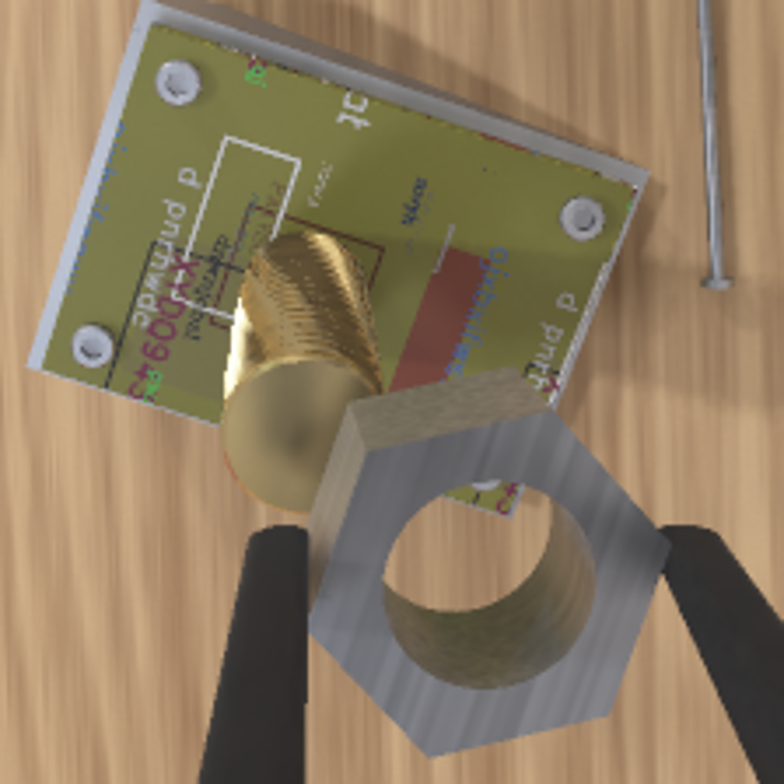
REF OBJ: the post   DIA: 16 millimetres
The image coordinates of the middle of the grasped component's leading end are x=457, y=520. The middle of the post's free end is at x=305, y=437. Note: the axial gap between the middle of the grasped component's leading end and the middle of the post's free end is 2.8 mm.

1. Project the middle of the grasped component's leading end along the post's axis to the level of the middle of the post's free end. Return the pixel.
x=453, y=505

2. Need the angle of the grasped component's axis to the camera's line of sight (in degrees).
24 deg

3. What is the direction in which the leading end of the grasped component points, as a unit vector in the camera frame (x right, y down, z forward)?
[-0.08, -0.10, 0.99]

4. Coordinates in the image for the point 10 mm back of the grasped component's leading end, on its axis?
x=480, y=567

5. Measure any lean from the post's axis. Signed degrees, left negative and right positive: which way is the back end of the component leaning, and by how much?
+4°

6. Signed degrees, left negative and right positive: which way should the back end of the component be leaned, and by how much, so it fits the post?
-4°

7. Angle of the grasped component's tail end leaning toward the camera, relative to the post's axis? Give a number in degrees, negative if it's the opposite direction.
+5

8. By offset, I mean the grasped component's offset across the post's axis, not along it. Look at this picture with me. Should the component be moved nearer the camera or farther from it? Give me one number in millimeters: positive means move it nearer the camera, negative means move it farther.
+8.6 mm

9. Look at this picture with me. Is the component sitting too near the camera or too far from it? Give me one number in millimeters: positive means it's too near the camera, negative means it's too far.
-8.6 mm

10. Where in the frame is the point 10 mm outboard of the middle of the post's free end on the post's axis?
x=306, y=486

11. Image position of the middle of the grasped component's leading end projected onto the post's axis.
x=306, y=450

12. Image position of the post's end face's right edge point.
x=385, y=425

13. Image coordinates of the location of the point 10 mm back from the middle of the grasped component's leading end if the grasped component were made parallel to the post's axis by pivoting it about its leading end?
x=472, y=577

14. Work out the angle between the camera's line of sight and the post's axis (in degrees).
23 deg

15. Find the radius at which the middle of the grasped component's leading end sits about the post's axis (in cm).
1.50 cm
